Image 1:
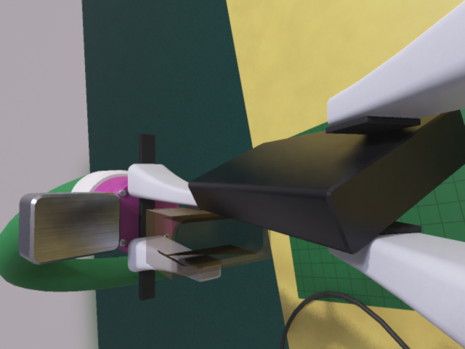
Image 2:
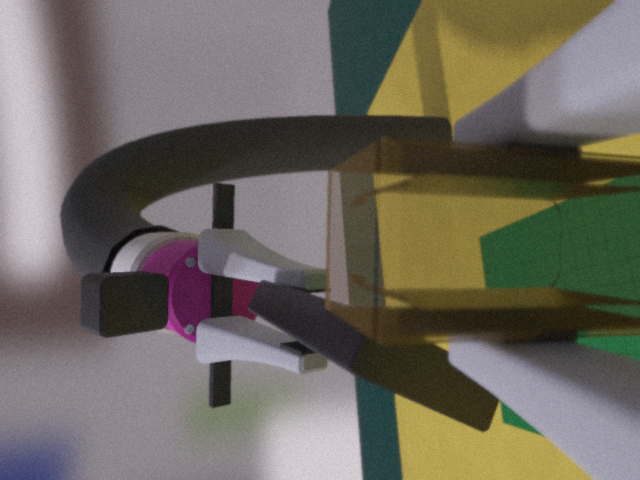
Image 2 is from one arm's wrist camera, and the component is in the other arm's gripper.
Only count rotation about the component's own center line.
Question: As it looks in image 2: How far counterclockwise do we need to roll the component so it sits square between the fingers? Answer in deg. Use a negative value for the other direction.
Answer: 26

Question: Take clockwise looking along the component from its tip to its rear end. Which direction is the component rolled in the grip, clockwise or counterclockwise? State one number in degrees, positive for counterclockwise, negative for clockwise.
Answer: -26

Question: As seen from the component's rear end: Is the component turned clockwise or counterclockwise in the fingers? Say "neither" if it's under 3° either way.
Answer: Counterclockwise

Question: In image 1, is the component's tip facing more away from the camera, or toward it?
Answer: Away
